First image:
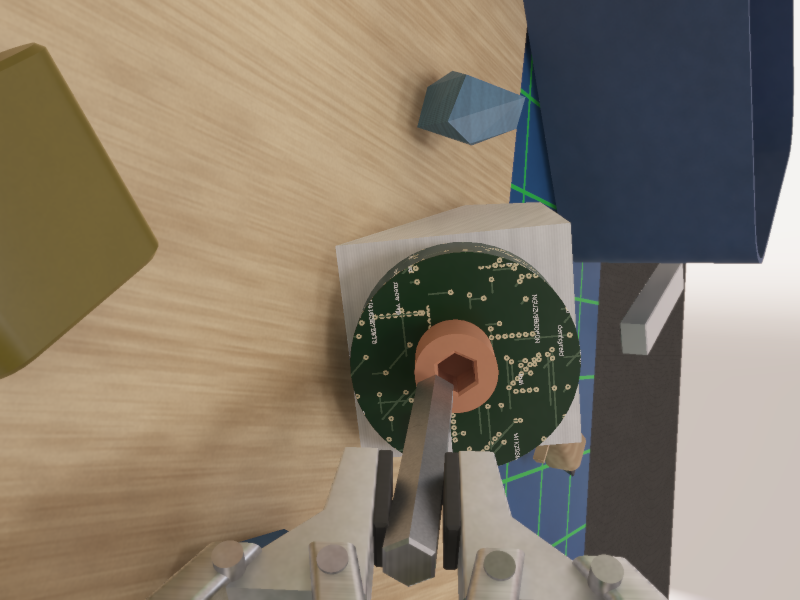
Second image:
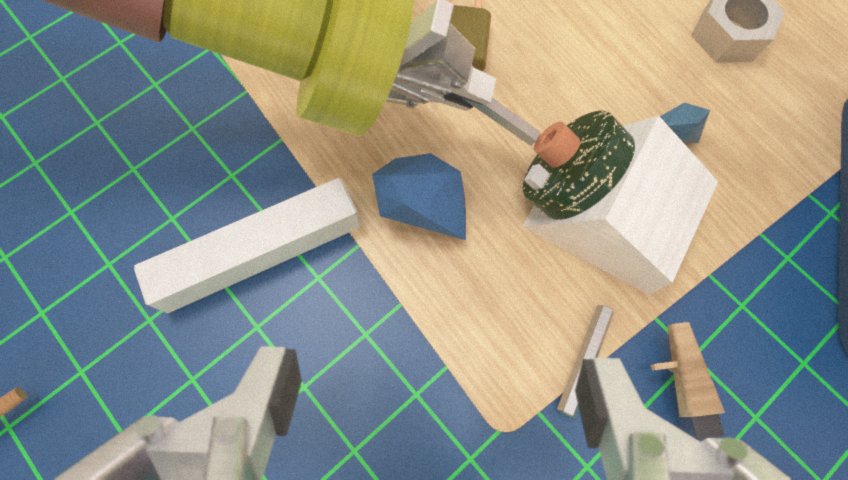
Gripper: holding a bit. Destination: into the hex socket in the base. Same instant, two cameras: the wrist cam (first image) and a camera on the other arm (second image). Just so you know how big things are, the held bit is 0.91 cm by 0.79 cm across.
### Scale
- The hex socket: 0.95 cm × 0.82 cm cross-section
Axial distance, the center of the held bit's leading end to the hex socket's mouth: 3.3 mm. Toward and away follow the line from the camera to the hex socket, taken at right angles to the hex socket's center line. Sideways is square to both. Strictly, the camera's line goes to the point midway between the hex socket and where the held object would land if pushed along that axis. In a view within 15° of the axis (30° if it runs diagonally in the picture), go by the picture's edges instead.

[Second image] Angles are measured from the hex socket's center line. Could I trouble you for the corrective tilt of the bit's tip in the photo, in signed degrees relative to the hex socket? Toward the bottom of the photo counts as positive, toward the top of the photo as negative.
+8°

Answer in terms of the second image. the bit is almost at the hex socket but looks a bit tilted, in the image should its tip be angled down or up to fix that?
its tip should be angled down.

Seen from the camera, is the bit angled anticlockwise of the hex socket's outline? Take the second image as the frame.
No

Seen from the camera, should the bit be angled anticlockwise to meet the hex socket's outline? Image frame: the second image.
Yes

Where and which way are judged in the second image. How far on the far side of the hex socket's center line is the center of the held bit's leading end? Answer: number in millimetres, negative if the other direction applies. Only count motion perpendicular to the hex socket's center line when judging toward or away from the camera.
3

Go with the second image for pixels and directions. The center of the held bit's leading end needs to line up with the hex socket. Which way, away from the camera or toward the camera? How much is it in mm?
3 mm toward
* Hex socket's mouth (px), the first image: [456, 373]
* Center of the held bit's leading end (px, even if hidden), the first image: [435, 391]
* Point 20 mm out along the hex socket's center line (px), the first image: [460, 407]
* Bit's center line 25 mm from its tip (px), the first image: [425, 452]
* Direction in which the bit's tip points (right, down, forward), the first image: [0.12, -0.34, 0.93]
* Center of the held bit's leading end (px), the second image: [535, 138]
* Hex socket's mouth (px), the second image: [548, 136]
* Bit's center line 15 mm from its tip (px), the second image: [511, 121]
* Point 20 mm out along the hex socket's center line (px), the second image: [520, 109]
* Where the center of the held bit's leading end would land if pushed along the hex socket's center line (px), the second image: [539, 142]
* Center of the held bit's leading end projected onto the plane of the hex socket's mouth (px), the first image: [435, 386]
